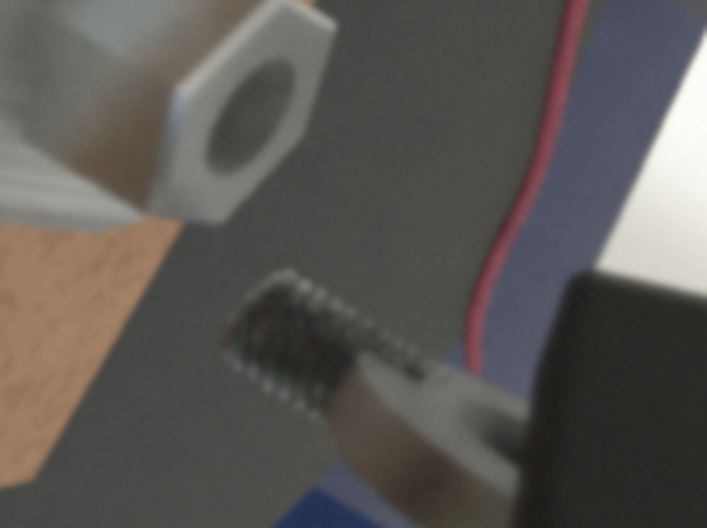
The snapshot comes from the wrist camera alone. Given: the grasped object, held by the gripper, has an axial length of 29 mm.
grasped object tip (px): [255, 314]
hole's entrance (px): [251, 118]
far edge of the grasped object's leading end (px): [273, 321]
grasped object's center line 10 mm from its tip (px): [416, 415]
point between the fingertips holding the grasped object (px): [597, 427]
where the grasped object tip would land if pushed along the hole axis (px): [209, 286]

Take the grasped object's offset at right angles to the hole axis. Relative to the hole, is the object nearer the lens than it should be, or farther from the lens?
Farther

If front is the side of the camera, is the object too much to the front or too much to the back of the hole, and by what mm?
Too much to the back, 7 mm.
